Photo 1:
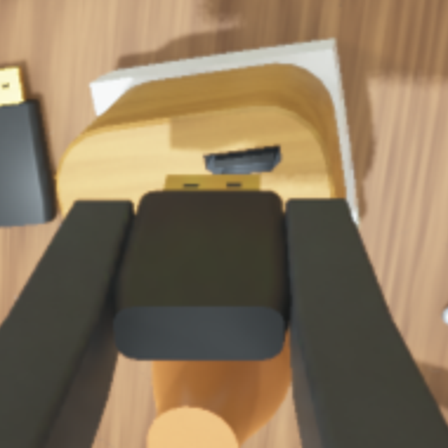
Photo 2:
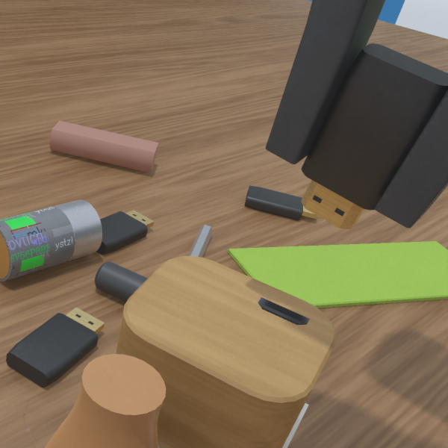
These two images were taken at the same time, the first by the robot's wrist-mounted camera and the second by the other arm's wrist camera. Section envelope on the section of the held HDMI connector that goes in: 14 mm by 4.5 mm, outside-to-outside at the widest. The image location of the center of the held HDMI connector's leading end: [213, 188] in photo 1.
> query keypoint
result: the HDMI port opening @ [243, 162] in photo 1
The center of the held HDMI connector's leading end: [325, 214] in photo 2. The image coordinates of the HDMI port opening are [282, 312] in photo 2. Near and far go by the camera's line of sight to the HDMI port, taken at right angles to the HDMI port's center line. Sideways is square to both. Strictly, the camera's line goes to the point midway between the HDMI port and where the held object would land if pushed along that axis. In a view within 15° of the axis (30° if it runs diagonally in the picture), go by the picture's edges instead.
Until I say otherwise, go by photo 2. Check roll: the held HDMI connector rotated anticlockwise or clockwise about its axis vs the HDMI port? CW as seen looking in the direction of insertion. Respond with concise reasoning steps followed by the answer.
Across its tip, its midline runs from [301, 201] to [350, 229]
Matched to the HDMI port, that would run from [299, 202] to [352, 227]
So it's rolled about 9° clockwise
Final answer: Clockwise
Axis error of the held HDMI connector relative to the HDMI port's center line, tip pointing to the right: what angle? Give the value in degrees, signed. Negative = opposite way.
-5
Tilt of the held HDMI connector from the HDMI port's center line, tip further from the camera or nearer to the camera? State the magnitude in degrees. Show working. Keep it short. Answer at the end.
Tip at [325, 214]
30 mm back along its center line: [382, 109]
If it were straight, that would be at [372, 101]
The difference has a component of 4.2 px nearer to the camera
At about 1.66 px/mm, that's 4.2 / 1.66 = 2.5 mm
Its tail end leans asin(2.5 / 30) = 5° that way, so its tip points further from the camera
Final answer: Further, 5°
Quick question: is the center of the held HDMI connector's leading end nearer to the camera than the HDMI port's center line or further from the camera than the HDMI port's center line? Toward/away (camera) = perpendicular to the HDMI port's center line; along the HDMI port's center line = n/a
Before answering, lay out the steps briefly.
Photo 2: tip at [325, 214], HDMI port at [282, 312]
Photo 1: tip at [213, 188], HDMI port at [243, 162]
Let g be the gap along the axis, d the offset away from photo 2's camera, and s the offset to the right in photo 2
s ≈ 0.7 mm
In photo 2 it looks 26.9 mm out along the axis: 0.79 g + 0.62 d = 26.9
In photo 1 it looks 5.2 mm out along the axis: 0.33 g - 0.77 d - 0.55 s = 5.2
Solving: g = 29.7 mm, d = 5.5 mm
Final answer: Further
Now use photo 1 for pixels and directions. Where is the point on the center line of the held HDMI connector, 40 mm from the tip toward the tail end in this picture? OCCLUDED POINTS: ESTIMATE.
[198, 331]
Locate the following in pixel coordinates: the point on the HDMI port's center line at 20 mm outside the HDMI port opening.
[228, 200]
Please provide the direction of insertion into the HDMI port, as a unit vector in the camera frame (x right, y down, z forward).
[0.09, -0.36, 0.93]
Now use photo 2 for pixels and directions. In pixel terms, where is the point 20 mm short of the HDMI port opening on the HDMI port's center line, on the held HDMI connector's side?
[305, 255]
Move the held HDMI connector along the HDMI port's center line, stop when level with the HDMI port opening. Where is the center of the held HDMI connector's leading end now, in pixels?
[289, 301]
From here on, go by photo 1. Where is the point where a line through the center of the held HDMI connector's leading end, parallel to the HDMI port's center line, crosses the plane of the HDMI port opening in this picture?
[238, 132]
